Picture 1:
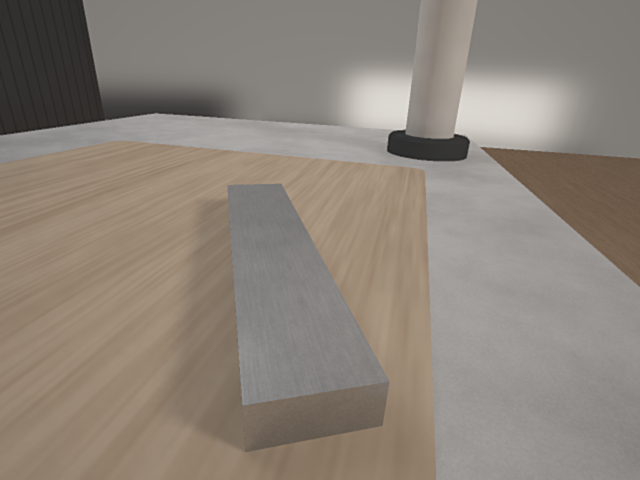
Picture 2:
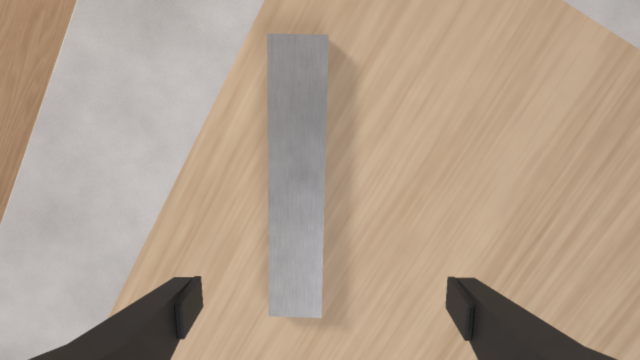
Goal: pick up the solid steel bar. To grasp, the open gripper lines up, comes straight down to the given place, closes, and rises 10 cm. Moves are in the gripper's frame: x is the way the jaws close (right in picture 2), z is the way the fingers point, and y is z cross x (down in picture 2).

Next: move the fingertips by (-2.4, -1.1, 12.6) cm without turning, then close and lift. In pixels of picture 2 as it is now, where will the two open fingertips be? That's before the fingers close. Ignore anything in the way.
(227, 169) and (339, 169)

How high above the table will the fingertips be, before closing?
0.8 cm

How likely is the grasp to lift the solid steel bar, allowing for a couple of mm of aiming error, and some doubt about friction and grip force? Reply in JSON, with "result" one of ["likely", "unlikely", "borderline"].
{"result": "likely"}
